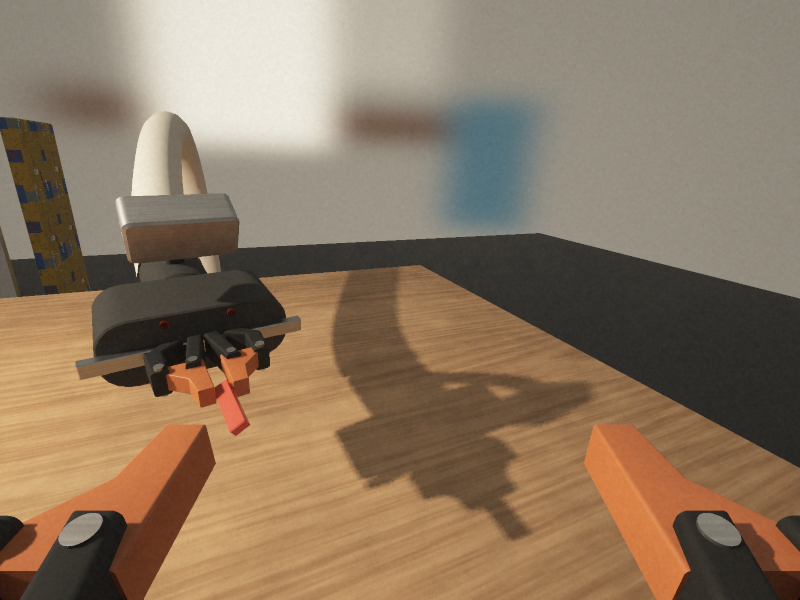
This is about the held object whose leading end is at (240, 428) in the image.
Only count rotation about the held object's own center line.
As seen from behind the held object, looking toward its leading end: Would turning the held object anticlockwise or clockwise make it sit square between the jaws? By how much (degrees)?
Anticlockwise, 29°
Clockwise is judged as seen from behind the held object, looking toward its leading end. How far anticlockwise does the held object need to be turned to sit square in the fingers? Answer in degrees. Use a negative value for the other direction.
29
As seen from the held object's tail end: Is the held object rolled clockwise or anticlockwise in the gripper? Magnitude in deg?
Clockwise, 29°
